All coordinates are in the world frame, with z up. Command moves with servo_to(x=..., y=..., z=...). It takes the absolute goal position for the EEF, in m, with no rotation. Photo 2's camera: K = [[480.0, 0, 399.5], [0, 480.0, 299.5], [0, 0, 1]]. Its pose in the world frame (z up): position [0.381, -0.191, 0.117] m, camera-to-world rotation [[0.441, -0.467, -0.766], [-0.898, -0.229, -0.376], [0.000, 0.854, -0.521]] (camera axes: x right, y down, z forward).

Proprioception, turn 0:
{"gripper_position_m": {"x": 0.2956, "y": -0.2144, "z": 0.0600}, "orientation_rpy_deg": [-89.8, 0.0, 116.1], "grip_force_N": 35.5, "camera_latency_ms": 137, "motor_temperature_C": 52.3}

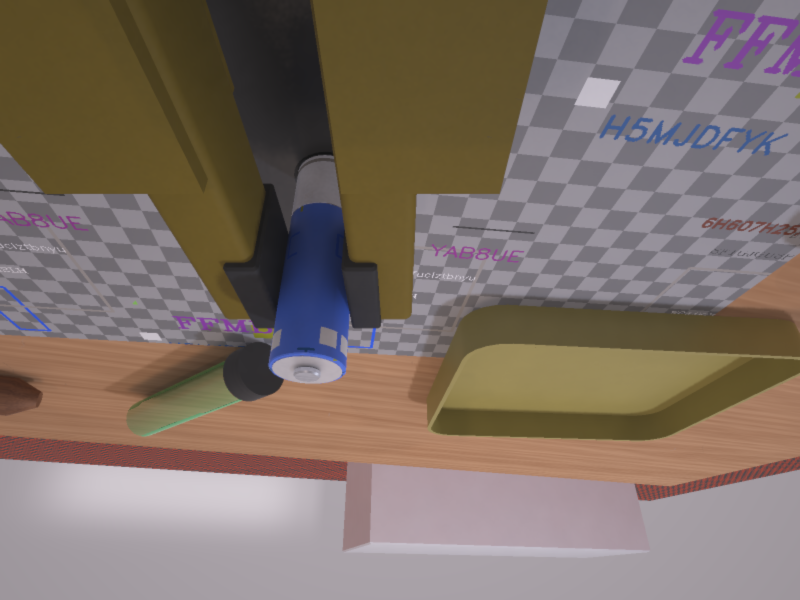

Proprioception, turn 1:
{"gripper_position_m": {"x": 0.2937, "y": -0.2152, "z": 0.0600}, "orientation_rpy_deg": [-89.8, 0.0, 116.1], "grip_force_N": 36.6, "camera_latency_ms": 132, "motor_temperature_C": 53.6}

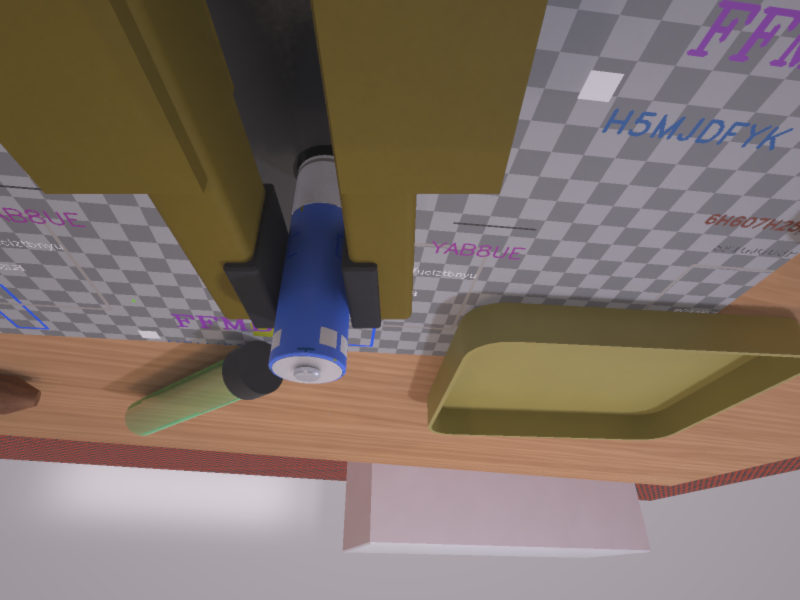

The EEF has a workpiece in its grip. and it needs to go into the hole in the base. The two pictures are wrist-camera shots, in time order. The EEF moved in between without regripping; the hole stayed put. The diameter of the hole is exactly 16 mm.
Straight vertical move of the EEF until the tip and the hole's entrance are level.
servo_to(x=0.2937, y=-0.2152, z=0.0585)
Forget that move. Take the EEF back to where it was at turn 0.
servo_to(x=0.2956, y=-0.2144, z=0.0600)
